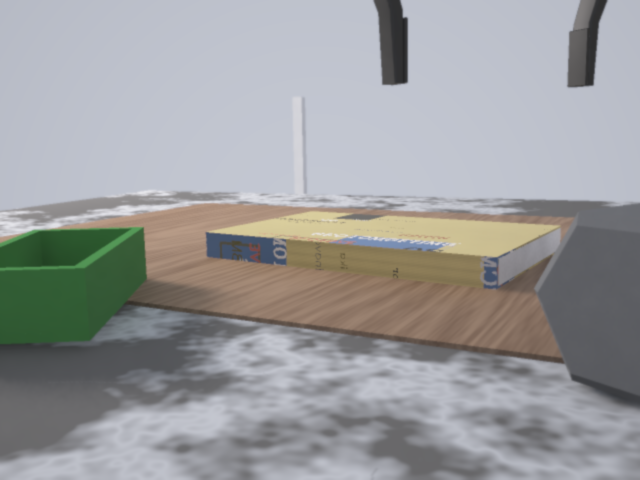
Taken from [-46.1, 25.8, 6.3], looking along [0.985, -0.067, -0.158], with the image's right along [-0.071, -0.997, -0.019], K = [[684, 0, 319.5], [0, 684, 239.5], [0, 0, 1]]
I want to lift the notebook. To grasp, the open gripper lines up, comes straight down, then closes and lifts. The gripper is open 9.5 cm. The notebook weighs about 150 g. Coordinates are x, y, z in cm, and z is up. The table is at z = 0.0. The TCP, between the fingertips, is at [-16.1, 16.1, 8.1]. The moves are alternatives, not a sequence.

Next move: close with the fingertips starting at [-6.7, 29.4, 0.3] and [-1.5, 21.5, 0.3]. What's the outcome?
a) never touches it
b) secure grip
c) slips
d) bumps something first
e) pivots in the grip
a

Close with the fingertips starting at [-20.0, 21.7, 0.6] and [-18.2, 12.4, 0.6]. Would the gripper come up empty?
Yes.
